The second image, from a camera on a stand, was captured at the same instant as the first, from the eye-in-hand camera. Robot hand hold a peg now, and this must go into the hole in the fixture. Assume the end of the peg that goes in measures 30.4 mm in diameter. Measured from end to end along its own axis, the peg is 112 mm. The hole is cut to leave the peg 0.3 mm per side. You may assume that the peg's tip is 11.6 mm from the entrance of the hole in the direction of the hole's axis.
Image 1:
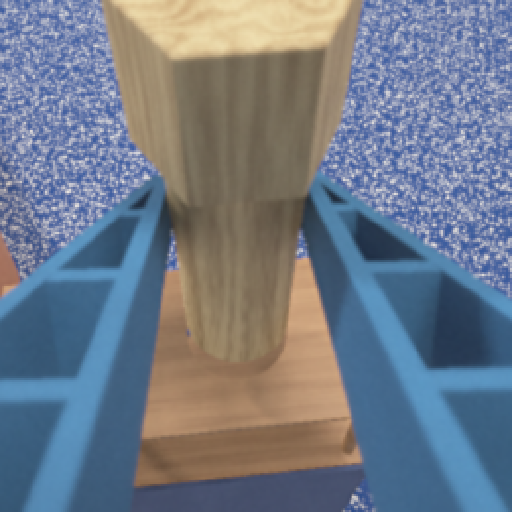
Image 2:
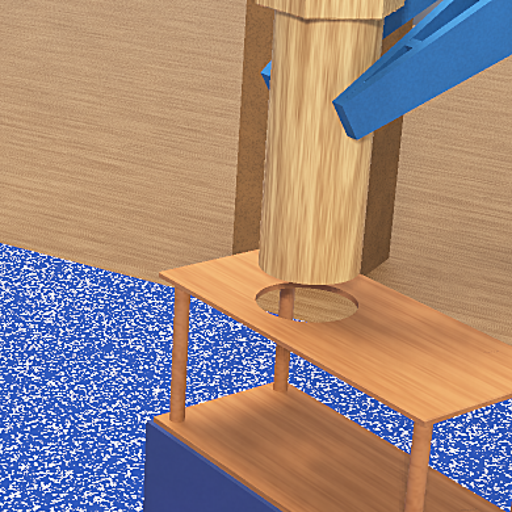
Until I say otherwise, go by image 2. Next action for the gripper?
It's lined up and straight, so push it straight in.
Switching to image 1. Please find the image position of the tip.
(237, 313)
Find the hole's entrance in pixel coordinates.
(236, 331)
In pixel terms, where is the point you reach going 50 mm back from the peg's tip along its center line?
(236, 214)
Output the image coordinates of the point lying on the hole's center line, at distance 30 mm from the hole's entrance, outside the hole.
(236, 282)
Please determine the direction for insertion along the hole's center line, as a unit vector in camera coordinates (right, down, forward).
[0.02, 0.62, 0.79]
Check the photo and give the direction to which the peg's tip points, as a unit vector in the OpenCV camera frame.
[0.02, 0.62, 0.79]
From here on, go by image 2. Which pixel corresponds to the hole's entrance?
(306, 301)
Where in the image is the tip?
(309, 265)
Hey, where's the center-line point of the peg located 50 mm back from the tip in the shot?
(322, 102)
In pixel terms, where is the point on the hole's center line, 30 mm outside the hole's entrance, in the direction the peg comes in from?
(314, 207)
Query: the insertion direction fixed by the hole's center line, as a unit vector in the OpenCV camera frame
[-0.03, 0.92, 0.40]
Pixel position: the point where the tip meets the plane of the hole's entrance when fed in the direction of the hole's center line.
(306, 301)
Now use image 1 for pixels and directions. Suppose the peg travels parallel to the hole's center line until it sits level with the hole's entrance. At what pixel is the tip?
(237, 331)
